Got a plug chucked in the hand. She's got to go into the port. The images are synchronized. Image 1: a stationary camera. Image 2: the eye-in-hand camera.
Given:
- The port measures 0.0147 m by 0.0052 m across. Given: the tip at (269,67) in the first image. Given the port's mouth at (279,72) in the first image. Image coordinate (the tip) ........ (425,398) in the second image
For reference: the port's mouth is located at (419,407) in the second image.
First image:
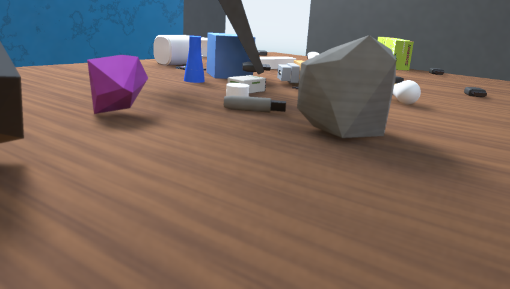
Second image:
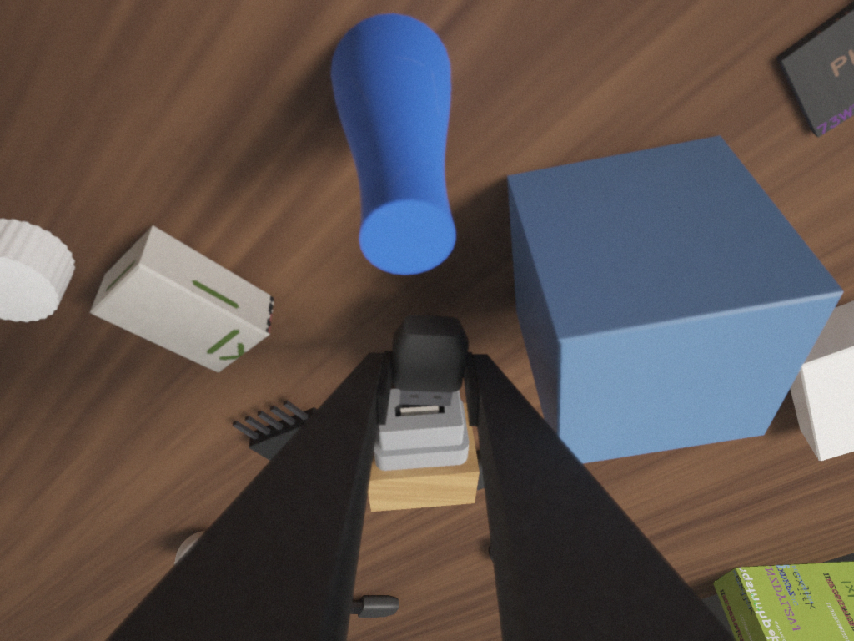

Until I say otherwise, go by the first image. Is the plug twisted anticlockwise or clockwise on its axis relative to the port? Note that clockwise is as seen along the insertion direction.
clockwise
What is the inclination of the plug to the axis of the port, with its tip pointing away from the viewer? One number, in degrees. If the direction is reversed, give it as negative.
-3
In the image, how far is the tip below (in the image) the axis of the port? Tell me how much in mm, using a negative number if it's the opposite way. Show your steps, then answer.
Tip at (269,67), port at (279,72)
Gap along the axis ≈ 11.5 mm
Pushed straight in, it lands at (279,68)
Its miss has a component of 4.4 px toward the top of the picture
Scale that way ≈ 0.91 px/mm
Offset = 4.4 / 0.91 = 4.8 mm
So: -4.8
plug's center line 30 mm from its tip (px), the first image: (243,66)
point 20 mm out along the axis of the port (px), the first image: (262,71)
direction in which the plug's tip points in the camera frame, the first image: [1.00, 0.03, 0.09]
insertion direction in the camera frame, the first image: [0.99, 0.02, 0.15]
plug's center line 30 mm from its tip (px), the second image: (432,327)
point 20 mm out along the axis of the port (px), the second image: (419,367)
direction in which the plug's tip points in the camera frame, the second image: [-0.06, 0.67, 0.74]
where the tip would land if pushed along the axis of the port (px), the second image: (425,421)
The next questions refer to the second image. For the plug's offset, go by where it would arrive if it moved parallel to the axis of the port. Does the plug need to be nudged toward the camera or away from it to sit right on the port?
Away from it
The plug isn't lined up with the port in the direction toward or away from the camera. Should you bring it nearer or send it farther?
Farther
